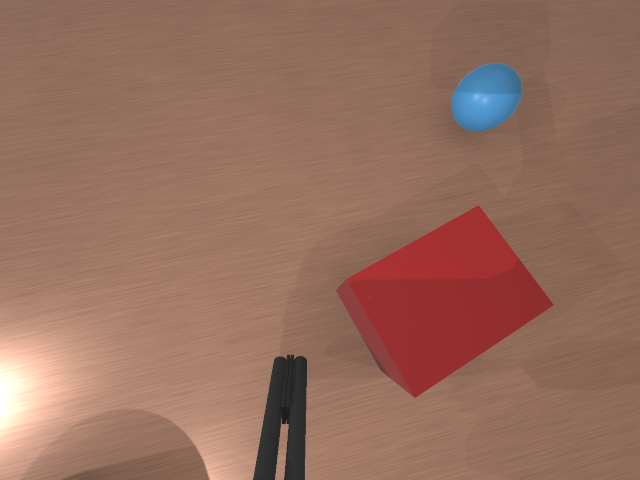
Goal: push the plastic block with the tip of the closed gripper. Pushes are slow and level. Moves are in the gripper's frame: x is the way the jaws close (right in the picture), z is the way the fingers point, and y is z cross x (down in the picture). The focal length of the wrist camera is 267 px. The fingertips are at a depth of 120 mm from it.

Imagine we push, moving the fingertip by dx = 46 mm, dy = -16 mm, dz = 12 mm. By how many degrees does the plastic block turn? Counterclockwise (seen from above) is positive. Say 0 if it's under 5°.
0
